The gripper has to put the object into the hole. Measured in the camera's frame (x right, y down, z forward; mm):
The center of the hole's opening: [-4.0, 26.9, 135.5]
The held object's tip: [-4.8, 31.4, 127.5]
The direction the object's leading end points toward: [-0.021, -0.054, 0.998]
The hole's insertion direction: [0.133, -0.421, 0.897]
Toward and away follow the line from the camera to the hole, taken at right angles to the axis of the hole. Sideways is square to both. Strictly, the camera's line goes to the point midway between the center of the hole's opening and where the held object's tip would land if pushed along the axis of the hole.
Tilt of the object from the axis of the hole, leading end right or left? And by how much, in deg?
3.3° left

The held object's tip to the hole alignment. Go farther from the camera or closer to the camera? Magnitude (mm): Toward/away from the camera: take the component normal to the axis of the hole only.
0.6 mm closer

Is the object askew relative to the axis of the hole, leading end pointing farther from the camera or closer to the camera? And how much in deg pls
23.5° farther
